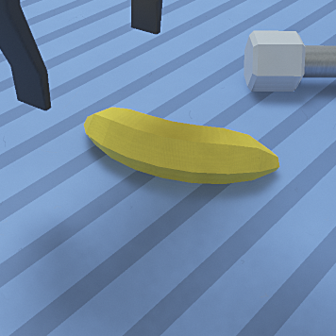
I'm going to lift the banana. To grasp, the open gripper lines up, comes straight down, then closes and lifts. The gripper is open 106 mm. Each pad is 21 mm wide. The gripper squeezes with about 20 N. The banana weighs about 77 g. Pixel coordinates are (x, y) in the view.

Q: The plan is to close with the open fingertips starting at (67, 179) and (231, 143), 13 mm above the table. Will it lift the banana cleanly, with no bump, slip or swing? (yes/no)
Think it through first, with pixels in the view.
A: Way in: a finger hits the banana at (240, 133).
Answer: no
